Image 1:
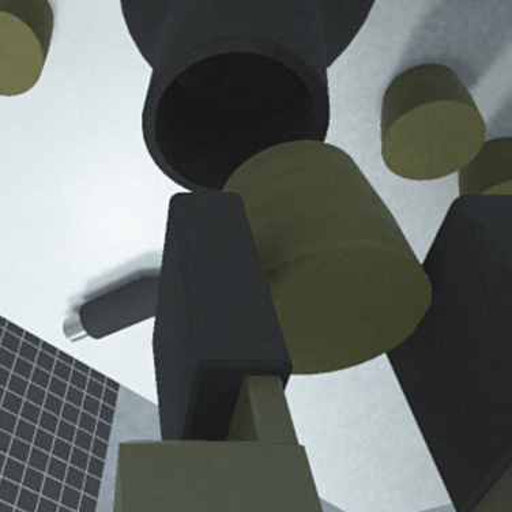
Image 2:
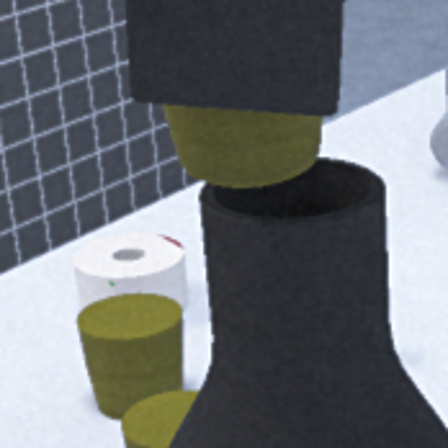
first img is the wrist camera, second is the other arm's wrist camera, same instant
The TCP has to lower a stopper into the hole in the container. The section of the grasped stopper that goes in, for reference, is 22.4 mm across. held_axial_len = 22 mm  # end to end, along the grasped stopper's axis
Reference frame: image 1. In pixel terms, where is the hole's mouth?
[232, 127]

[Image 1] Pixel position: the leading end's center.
[288, 199]

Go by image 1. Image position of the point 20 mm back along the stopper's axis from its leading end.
[320, 303]

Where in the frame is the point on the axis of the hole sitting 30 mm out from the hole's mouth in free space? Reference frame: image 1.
[220, 268]

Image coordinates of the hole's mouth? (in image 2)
[292, 187]

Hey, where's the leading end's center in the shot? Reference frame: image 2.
[249, 149]

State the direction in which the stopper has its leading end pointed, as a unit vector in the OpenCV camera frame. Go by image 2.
[0.00, 0.78, 0.63]

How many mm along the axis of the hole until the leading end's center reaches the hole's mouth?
9.3 mm

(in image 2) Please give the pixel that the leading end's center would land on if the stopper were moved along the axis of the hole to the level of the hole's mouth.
[254, 212]

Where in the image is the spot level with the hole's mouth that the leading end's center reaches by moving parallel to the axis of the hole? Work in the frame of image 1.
[288, 160]

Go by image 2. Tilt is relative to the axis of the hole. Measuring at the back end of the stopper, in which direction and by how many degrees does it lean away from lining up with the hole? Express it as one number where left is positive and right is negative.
+2°

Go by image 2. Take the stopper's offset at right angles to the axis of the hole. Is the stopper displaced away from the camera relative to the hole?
No

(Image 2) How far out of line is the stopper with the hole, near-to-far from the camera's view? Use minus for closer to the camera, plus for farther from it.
-8.6 mm

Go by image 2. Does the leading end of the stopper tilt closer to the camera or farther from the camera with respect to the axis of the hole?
farther

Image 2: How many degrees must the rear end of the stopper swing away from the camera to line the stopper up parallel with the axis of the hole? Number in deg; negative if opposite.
11

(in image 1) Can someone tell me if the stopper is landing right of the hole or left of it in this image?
It's landing right of it.

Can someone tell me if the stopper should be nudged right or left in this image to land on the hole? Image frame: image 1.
It should be nudged left.
